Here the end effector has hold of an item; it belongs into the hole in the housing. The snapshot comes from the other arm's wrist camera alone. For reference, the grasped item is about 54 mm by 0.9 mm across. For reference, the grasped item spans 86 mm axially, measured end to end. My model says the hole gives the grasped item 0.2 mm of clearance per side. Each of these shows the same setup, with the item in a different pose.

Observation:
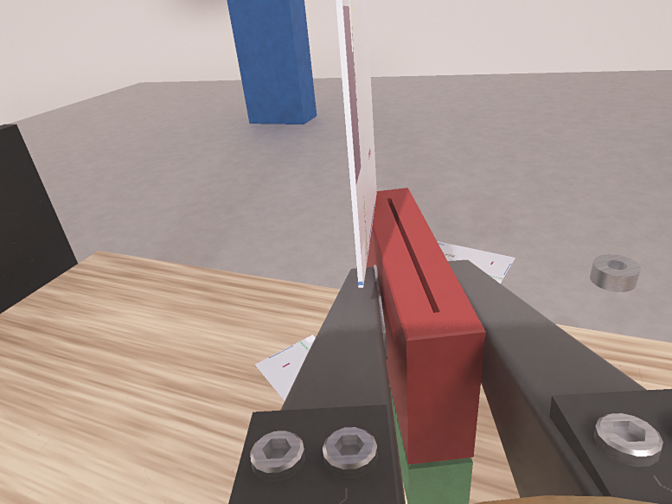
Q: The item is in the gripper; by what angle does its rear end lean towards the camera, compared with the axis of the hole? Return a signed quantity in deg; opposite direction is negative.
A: -3.6

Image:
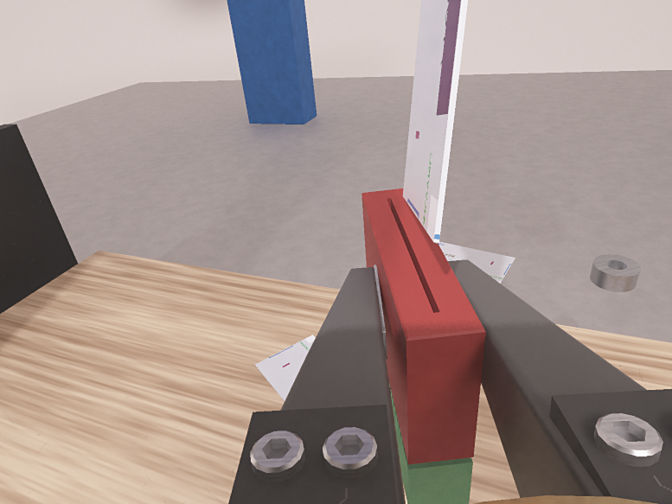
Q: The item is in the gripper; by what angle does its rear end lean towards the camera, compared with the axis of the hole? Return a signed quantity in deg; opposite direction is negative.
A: -16.2

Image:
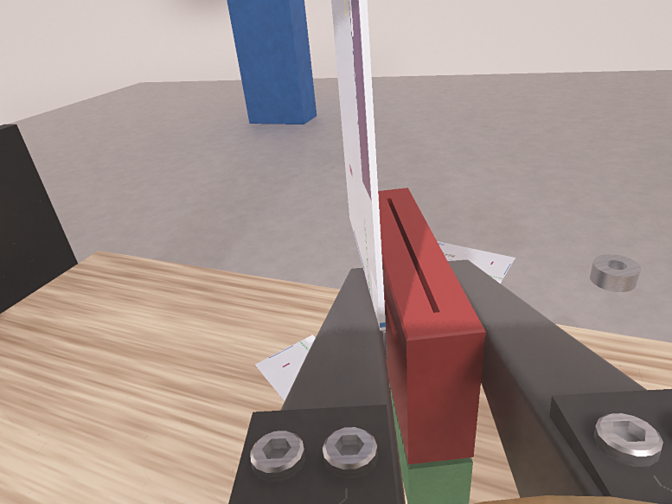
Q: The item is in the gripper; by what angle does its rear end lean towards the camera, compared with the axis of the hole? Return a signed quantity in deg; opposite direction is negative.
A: -7.0

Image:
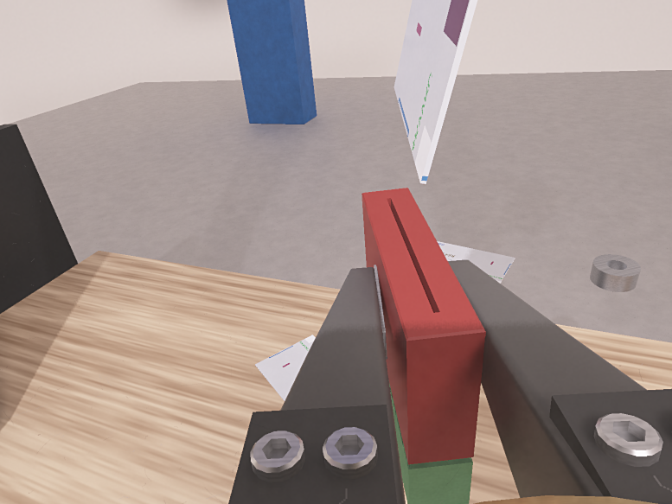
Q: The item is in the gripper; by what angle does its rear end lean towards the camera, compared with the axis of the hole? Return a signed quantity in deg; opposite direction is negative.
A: +3.3

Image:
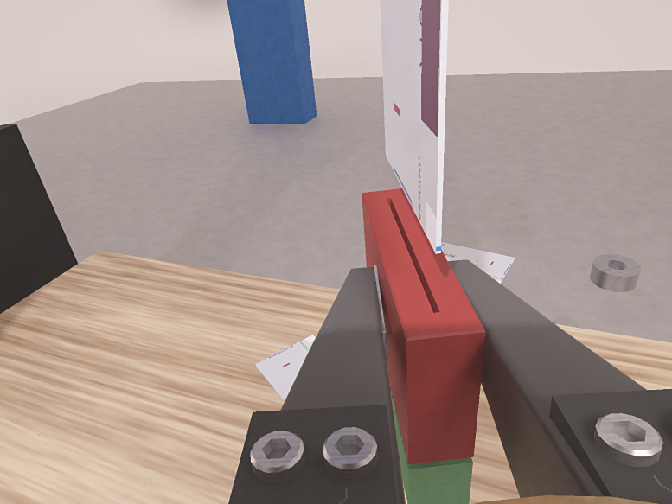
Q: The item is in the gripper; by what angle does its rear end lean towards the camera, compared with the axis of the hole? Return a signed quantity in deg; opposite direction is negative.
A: 0.0

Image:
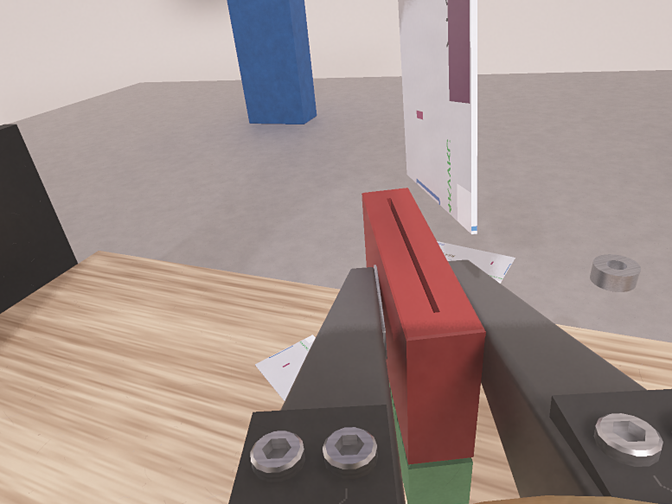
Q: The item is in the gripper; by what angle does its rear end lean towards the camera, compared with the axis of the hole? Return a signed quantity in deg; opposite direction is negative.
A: -9.9

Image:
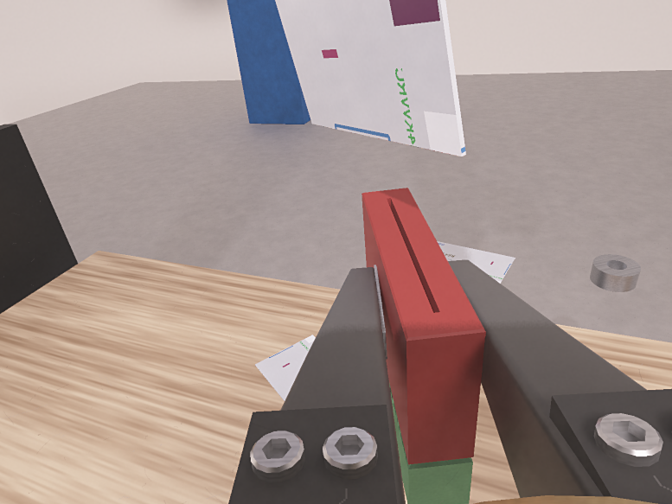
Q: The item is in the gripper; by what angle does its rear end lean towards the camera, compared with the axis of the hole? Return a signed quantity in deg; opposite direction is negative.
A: +1.2
